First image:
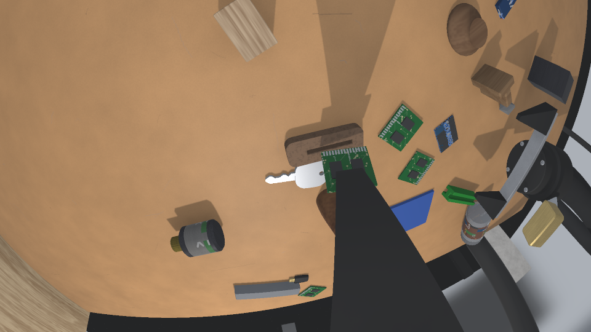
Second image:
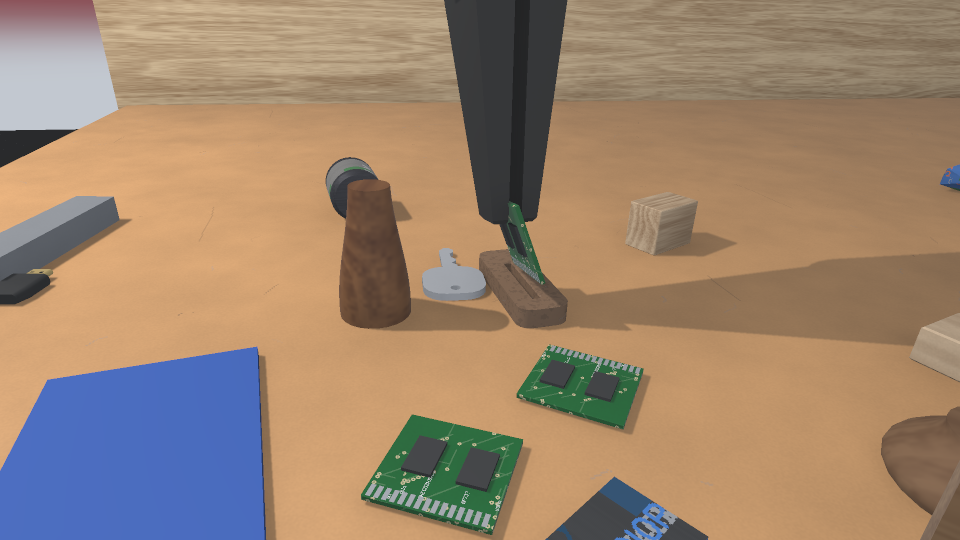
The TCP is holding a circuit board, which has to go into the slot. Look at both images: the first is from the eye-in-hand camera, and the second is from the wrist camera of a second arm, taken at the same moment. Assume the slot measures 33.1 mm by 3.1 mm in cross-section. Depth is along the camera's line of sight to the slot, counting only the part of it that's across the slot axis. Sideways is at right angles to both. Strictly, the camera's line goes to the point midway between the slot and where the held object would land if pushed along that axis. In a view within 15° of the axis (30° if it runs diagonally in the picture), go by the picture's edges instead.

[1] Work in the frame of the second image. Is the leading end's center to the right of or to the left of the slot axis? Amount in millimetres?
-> Right, 3 mm

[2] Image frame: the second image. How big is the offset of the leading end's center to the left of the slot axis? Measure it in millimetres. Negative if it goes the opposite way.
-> -3

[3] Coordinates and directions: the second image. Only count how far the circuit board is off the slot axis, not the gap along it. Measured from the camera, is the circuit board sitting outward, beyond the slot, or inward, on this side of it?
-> Inward

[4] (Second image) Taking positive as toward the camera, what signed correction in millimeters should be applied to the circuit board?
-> -7 mm

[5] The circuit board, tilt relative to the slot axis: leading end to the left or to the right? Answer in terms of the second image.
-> Right

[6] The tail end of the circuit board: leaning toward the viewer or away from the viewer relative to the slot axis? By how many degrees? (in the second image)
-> Away, 1°
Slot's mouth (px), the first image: [330, 147]
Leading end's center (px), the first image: [343, 149]
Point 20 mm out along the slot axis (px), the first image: [340, 163]
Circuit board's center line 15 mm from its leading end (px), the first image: [348, 167]
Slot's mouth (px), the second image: [521, 279]
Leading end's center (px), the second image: [528, 272]
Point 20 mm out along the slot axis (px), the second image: [524, 231]
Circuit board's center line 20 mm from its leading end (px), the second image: [511, 225]
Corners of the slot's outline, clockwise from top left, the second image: [504, 262], [511, 262], [540, 297], [533, 298]
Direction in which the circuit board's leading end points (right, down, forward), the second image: [0.34, 0.88, 0.34]
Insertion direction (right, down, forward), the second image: [-0.02, 0.91, 0.42]
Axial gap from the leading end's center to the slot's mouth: 6 mm
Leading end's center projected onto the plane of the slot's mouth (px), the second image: [527, 287]
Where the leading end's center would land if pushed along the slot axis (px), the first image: [340, 144]
